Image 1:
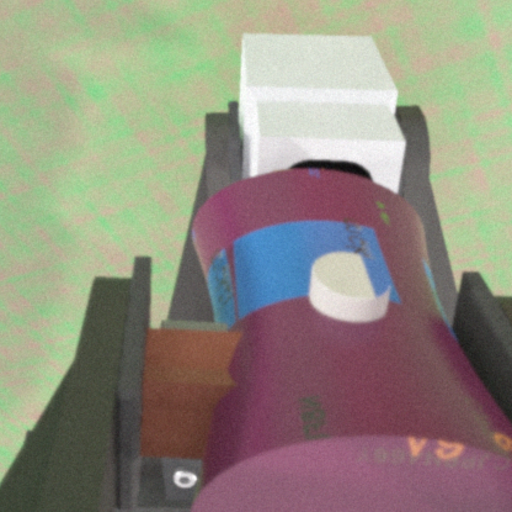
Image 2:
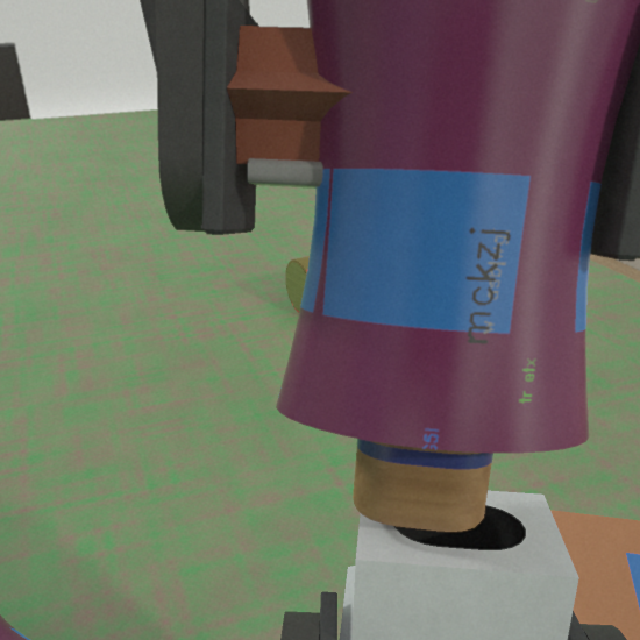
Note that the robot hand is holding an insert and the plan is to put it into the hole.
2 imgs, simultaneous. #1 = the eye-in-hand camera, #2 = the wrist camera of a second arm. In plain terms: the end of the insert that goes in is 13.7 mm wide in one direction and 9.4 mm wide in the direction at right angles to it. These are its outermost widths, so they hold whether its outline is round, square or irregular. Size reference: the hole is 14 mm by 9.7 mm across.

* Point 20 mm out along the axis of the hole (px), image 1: [347, 280]
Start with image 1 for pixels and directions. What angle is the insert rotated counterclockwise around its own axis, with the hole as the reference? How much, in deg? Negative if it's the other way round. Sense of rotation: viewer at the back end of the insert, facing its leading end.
-1.3
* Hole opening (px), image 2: [458, 524]
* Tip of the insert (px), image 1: [297, 196]
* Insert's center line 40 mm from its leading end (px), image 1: [351, 411]
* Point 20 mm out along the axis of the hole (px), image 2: [477, 341]
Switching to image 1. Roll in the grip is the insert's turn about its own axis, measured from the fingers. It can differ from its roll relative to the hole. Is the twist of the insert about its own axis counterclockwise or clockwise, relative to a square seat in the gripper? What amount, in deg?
0.0°
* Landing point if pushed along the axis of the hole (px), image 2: [416, 524]
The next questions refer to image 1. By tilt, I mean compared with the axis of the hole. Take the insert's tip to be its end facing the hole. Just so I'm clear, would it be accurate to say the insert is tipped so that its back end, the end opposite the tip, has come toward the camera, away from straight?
Yes
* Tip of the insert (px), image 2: [417, 510]
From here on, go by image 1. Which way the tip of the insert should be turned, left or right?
It should be turned to the right.
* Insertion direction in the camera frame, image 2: [-0.01, 0.93, 0.36]
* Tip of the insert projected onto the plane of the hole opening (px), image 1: [296, 189]
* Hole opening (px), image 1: [326, 187]
